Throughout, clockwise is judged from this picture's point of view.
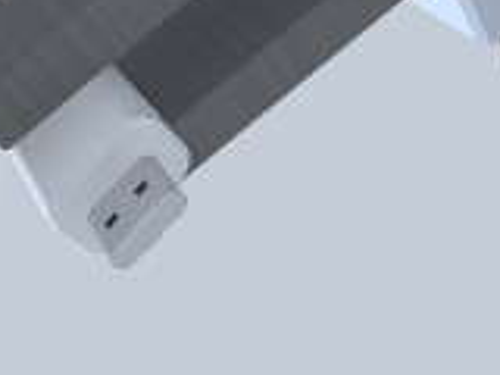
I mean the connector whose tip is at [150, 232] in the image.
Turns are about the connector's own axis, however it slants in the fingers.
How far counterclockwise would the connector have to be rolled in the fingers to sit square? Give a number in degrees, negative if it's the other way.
-9
